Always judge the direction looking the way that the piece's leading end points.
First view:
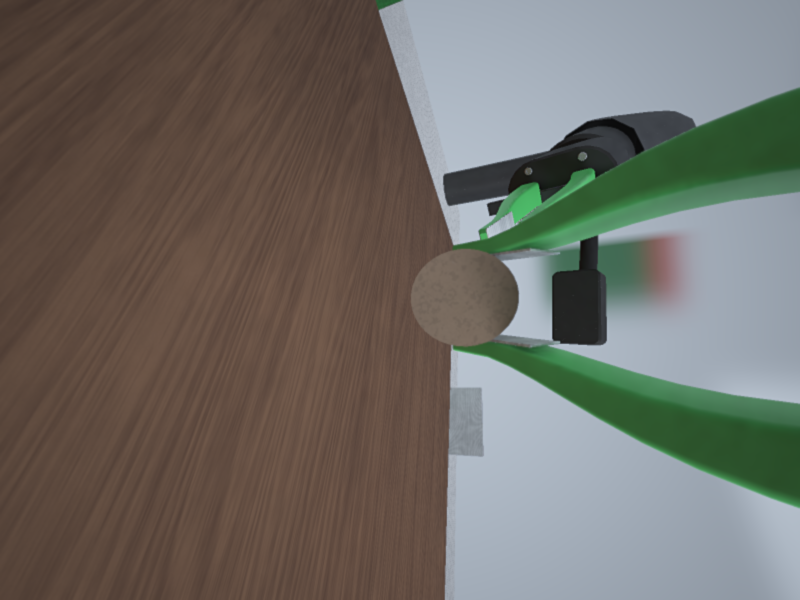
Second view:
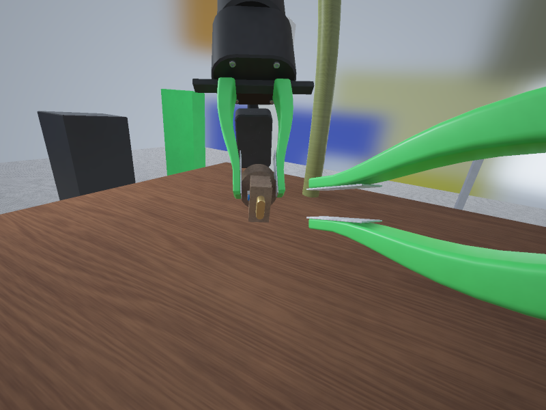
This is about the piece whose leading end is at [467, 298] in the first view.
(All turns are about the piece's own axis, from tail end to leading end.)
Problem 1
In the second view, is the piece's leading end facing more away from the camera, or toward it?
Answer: Toward
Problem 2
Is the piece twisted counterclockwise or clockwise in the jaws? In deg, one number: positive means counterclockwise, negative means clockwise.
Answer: 5
